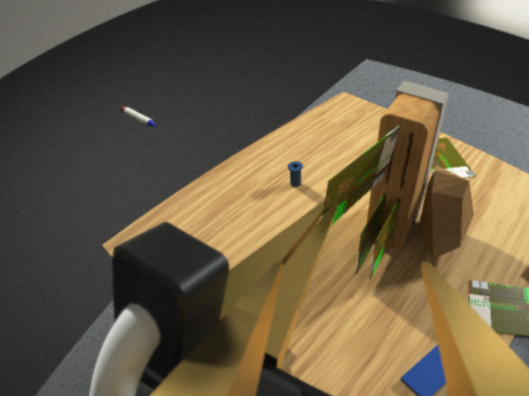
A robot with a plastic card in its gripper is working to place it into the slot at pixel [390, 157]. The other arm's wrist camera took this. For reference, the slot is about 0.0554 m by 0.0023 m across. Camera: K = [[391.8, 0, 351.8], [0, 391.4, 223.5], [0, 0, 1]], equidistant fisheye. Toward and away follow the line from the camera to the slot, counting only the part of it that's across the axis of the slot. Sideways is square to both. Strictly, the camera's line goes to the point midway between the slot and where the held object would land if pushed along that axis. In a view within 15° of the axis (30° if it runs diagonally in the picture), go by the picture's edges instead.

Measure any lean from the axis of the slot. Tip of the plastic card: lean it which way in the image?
Left
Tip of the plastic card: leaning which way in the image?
Right
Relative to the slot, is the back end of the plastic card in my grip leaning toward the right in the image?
No
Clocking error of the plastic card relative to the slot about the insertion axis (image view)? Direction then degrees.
CW 7 deg
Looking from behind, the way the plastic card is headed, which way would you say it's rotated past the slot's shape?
Clockwise.
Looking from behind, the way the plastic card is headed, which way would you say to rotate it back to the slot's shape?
Counterclockwise.
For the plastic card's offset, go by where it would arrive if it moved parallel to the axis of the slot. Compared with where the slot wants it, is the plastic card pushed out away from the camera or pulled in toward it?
Pulled in
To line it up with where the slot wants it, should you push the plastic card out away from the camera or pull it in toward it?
Push out
